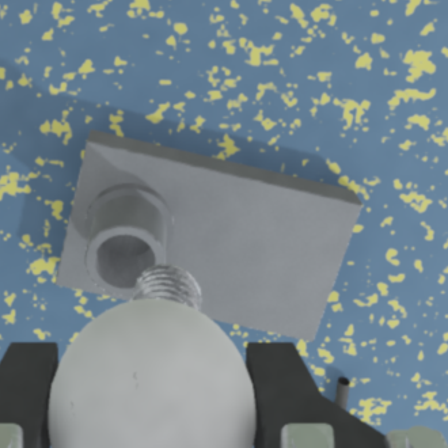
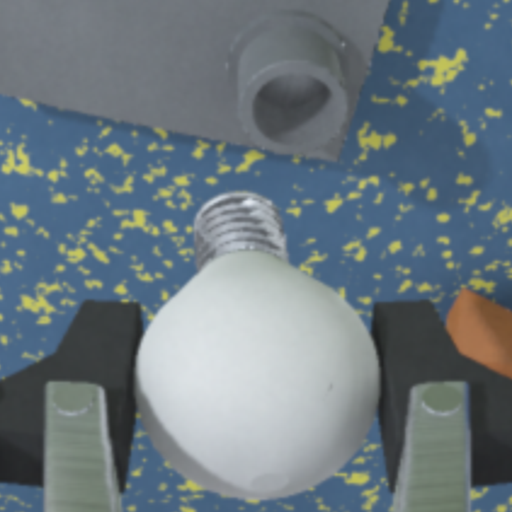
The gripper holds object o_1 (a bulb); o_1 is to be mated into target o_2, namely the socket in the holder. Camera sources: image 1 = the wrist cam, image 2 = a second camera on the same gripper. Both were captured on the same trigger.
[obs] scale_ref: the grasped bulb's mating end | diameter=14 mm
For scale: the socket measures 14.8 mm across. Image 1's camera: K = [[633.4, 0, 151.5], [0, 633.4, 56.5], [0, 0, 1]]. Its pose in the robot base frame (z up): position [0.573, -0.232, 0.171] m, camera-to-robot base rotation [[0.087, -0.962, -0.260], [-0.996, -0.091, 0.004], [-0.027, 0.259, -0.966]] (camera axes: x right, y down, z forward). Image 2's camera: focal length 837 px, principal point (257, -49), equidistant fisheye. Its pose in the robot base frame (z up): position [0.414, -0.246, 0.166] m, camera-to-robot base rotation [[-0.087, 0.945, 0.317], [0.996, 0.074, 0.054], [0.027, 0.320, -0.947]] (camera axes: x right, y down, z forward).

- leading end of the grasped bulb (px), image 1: (167, 293)
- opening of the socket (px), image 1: (125, 261)
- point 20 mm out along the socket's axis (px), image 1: (118, 316)
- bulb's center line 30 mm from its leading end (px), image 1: (153, 398)
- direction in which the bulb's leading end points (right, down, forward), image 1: [0.10, -0.18, 0.98]
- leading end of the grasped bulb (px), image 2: (237, 222)
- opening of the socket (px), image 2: (293, 110)
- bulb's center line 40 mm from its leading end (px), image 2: (263, 430)
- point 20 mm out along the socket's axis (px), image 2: (302, 172)
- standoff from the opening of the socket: 22.6 mm
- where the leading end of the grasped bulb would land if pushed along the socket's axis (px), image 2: (236, 147)
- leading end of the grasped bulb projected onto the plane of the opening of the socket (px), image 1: (167, 234)
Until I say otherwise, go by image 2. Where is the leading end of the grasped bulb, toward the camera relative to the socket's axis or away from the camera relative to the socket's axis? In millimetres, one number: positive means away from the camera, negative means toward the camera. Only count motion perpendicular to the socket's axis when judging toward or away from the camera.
6.9
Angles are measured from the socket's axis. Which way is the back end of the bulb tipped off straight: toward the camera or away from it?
The back end is tipped away from the camera.
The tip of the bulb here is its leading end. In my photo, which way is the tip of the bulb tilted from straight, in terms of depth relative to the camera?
Toward the camera
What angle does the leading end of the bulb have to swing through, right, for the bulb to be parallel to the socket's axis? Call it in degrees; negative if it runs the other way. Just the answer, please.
4
